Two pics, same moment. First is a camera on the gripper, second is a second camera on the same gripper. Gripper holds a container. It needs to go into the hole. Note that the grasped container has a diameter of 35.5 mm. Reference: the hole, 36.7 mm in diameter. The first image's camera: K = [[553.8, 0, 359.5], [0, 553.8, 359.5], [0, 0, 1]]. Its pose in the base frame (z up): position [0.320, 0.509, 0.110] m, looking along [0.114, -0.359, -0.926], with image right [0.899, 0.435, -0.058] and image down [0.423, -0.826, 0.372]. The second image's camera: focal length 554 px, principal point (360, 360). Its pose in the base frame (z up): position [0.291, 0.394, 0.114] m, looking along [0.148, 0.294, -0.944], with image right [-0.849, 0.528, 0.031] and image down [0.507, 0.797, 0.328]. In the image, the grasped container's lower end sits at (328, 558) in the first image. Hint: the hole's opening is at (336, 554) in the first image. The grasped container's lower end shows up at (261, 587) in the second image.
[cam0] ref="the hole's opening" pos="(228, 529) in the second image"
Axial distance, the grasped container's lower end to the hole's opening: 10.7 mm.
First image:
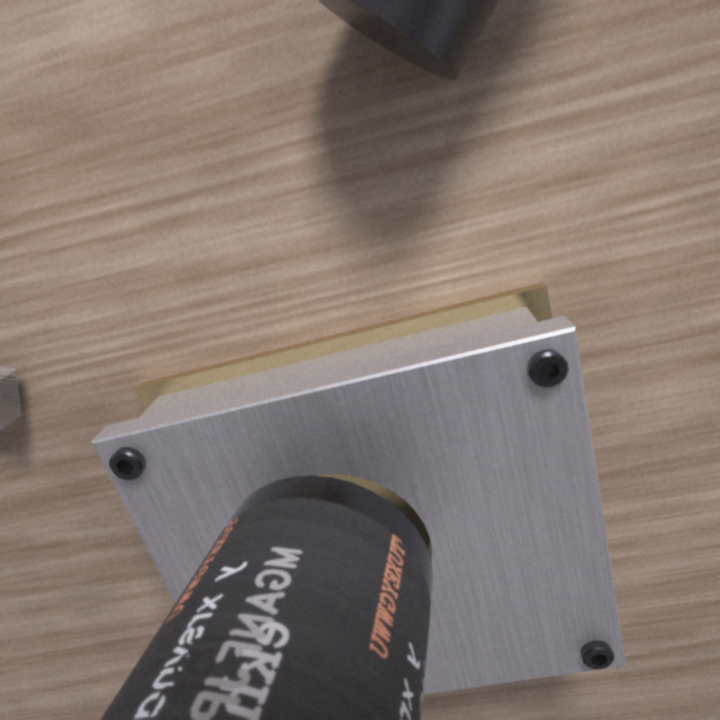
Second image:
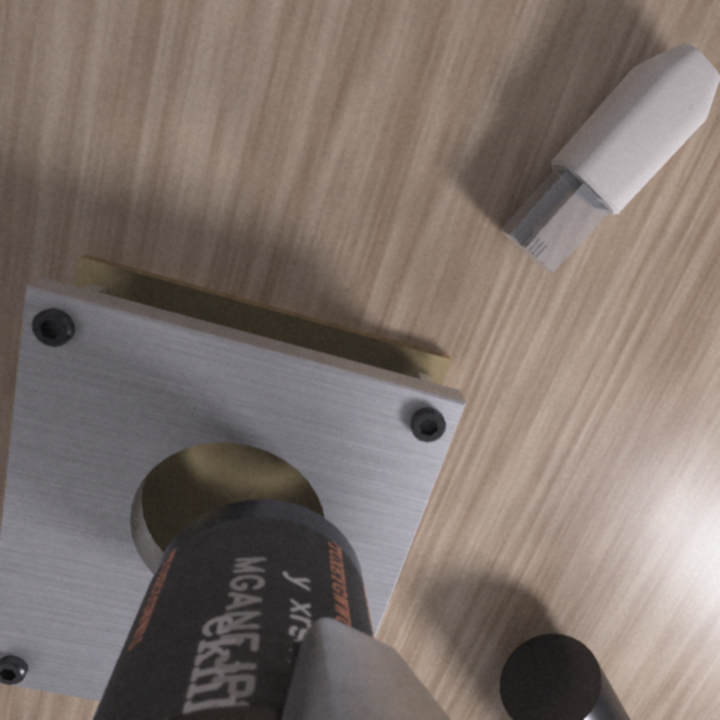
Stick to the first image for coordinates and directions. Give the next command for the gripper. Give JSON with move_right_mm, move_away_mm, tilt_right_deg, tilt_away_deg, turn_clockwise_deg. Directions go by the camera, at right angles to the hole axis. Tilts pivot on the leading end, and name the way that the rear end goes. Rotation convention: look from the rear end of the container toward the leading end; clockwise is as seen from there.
{"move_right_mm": 1.3, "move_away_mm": 8.4, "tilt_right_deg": 7, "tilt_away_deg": -1, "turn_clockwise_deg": 0}
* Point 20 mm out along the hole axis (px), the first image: (324, 642)
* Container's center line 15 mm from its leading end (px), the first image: (304, 630)
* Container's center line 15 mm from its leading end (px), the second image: (254, 650)
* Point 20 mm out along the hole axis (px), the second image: (204, 608)
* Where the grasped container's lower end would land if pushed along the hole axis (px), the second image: (268, 547)
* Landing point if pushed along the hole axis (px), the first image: (335, 518)

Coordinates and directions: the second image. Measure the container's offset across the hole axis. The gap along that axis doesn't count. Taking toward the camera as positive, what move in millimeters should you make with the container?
2.3 mm

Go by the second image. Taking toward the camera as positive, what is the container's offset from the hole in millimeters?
-2.3 mm
